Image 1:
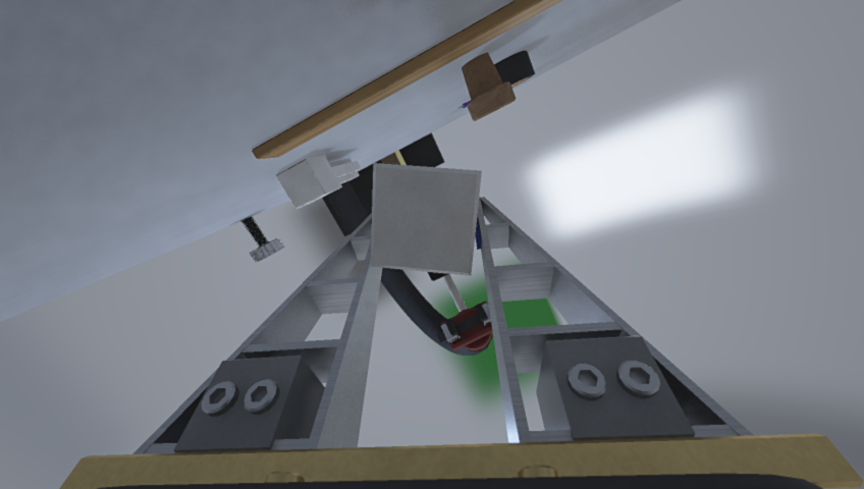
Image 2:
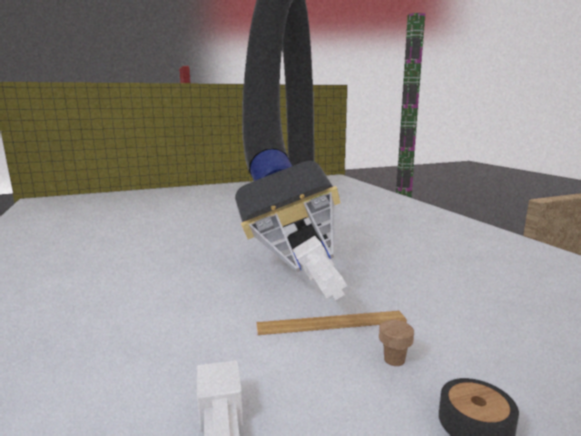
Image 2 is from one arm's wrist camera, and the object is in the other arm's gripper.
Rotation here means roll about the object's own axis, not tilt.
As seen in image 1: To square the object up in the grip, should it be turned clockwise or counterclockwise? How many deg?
Counterclockwise, 10.2°
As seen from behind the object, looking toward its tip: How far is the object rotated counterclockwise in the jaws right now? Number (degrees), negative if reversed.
-10.2
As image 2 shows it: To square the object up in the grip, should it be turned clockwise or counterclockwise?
Clockwise
